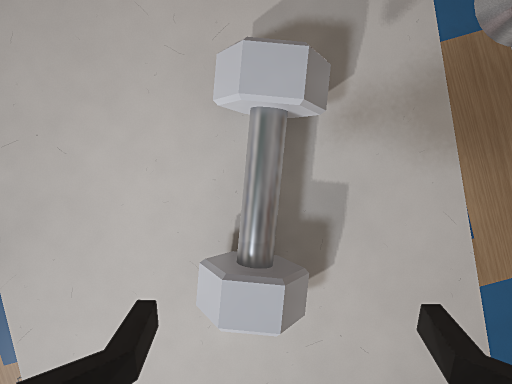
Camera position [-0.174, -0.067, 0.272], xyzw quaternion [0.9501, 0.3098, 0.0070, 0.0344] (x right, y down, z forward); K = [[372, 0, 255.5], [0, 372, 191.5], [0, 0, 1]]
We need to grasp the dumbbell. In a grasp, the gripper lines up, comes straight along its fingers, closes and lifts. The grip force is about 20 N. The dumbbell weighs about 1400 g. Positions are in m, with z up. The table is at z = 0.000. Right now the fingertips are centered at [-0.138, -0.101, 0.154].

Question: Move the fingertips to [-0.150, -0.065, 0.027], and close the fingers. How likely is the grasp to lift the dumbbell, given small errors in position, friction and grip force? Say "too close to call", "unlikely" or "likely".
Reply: likely

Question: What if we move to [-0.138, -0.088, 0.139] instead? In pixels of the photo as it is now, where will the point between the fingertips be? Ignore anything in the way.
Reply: [305, 272]

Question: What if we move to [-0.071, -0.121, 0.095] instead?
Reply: [363, 377]

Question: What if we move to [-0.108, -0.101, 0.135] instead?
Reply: [346, 340]

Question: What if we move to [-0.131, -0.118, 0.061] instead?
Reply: [267, 281]

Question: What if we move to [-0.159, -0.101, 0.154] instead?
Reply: [236, 278]

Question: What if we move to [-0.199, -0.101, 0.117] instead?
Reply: [163, 195]

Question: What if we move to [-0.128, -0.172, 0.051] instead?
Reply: [218, 348]

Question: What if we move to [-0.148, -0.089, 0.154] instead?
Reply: [282, 268]
